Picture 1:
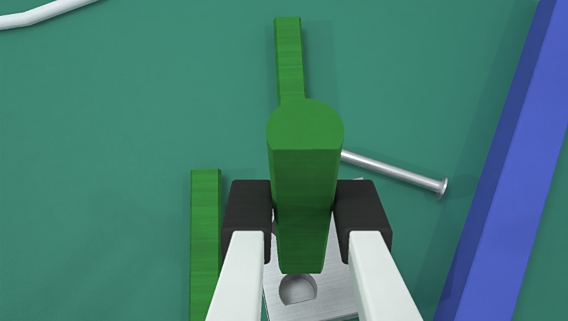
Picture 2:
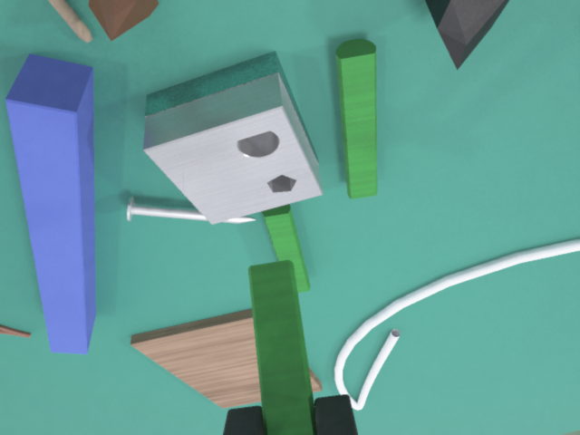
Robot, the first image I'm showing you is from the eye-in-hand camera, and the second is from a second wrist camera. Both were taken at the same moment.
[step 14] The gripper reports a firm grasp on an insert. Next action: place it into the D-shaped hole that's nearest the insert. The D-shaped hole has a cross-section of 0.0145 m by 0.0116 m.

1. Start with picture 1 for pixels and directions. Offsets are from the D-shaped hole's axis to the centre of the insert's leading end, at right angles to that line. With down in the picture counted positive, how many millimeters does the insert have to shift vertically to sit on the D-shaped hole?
1 mm

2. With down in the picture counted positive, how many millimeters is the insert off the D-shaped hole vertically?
-1 mm

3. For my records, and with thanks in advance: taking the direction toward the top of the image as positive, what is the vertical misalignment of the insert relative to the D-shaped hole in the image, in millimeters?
+1 mm

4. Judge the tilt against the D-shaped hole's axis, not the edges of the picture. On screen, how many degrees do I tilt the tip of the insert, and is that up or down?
6°, up

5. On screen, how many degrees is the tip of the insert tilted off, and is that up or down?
6°, down

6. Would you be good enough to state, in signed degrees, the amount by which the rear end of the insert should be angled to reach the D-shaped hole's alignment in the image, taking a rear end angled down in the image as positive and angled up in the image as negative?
+6°

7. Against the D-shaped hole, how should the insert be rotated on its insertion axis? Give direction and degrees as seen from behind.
Anticlockwise 12°
